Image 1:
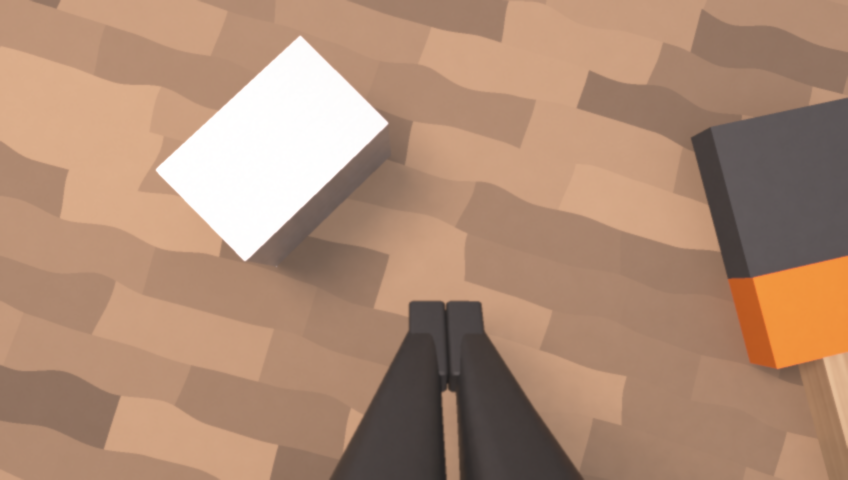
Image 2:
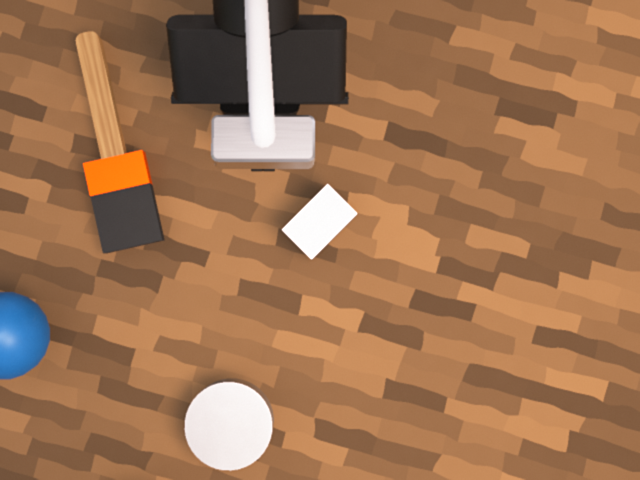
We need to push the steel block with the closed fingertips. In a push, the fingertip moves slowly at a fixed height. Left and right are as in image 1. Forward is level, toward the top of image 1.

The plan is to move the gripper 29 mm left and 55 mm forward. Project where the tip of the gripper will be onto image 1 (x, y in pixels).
[330, 94]

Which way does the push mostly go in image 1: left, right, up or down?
up

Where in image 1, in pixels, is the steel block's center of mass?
[287, 161]

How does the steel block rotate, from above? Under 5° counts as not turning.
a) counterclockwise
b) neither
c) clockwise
a
